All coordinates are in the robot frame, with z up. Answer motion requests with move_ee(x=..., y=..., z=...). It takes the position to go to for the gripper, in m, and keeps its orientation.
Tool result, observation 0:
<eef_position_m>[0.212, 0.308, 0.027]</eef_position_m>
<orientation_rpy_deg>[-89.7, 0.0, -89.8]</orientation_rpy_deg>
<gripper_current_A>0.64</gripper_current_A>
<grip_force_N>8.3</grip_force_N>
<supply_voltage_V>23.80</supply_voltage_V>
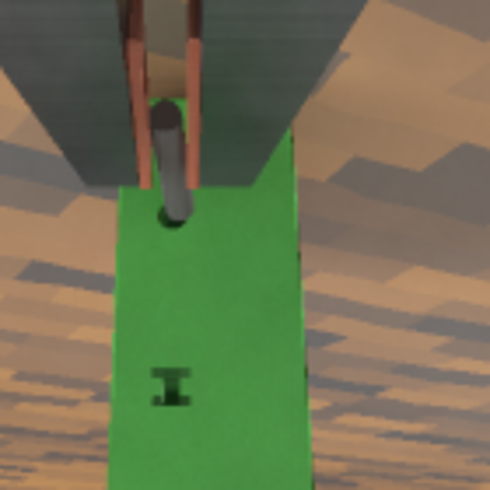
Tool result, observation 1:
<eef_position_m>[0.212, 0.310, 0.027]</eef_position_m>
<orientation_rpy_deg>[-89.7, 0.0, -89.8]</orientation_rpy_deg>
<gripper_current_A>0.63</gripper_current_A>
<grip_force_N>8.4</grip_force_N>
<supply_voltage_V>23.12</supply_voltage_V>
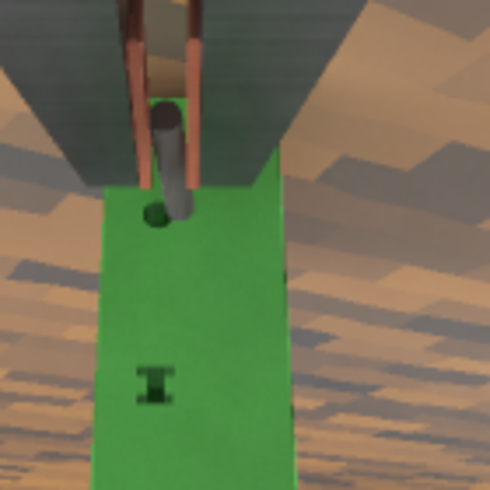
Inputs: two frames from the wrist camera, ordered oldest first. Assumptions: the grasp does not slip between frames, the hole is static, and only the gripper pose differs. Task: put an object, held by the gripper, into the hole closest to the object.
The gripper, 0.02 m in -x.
move_ee(x=0.192, y=0.310, z=0.027)
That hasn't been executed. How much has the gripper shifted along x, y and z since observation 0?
[0.000, 0.002, 0.000]
